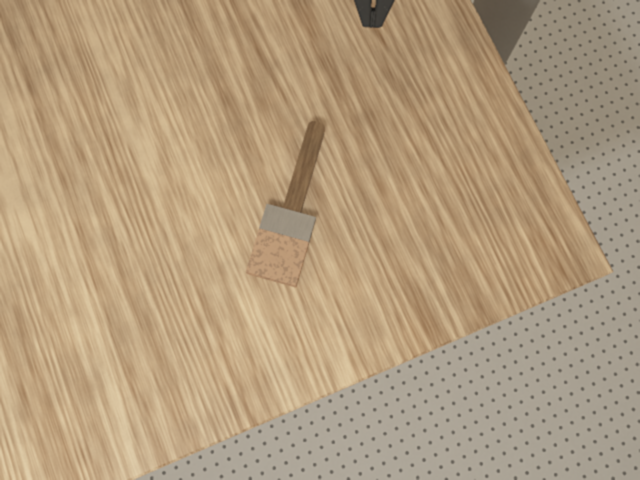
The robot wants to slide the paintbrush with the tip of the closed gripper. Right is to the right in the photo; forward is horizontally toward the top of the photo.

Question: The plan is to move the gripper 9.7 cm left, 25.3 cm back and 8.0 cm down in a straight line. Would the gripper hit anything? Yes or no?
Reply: No
